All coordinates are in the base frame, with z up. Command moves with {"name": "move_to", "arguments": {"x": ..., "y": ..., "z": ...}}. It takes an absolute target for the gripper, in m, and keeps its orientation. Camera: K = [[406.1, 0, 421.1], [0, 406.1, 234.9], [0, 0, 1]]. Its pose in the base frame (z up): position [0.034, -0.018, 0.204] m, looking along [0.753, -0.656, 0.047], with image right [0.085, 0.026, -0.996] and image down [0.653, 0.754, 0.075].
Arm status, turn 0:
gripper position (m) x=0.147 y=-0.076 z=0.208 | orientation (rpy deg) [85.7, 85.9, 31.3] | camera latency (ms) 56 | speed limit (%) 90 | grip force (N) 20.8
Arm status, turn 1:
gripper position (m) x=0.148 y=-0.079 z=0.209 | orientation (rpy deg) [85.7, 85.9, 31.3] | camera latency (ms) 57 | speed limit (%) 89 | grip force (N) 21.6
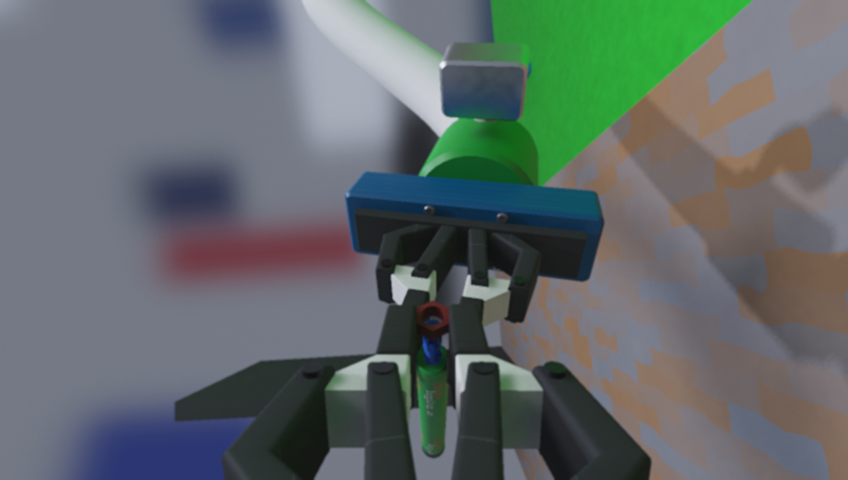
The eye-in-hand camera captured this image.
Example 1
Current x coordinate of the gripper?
0.148 m
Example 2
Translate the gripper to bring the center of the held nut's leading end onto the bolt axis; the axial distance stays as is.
{"name": "move_to", "arguments": {"x": 0.148, "y": -0.079, "z": 0.209}}
